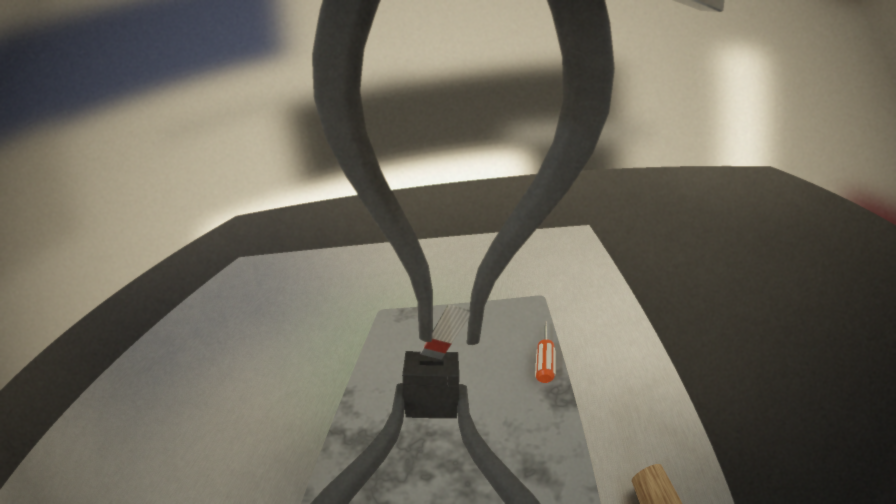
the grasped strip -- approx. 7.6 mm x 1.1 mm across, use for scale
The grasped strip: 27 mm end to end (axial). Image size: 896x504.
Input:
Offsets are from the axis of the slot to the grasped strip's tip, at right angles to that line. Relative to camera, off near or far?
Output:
Near
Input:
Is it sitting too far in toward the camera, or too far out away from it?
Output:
Too far in toward the camera
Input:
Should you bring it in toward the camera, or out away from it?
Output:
Out away from it
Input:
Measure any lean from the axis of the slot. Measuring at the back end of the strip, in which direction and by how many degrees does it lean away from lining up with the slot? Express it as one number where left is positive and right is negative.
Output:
-19°
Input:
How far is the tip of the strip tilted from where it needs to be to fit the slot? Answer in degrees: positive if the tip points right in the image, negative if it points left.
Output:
-19°
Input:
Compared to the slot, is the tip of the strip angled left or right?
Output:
Left.
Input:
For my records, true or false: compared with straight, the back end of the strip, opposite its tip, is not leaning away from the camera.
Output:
True
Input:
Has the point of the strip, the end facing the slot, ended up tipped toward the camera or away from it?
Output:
Away from it
